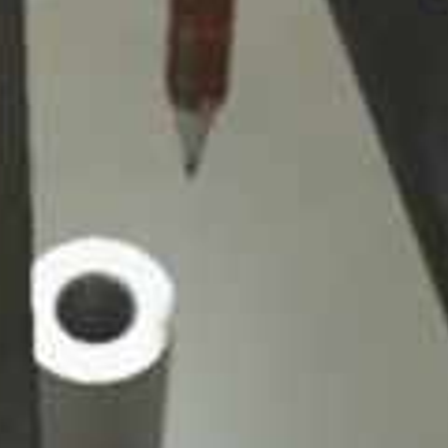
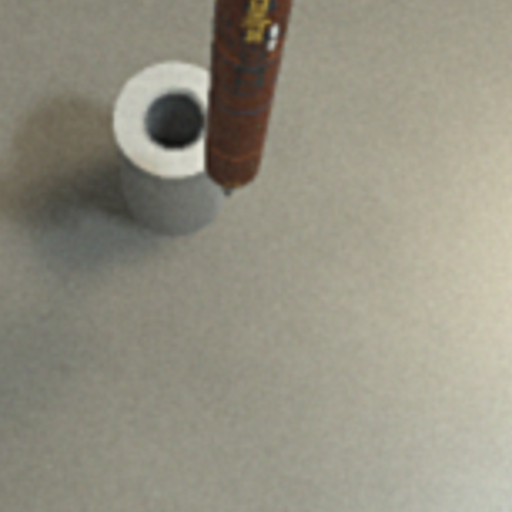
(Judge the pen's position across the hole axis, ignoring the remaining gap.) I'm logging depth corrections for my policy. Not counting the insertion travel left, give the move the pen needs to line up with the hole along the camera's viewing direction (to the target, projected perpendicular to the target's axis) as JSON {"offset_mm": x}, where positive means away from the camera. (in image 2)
{"offset_mm": 18.6}
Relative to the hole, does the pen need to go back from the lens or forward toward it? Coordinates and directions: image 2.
Back from the lens, 18.6 mm.
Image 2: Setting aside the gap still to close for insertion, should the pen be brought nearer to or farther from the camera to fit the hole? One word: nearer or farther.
farther
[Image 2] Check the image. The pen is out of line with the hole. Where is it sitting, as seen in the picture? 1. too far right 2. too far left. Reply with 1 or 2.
1
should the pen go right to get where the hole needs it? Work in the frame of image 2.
no
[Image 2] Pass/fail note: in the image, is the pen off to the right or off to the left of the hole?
Off to the right
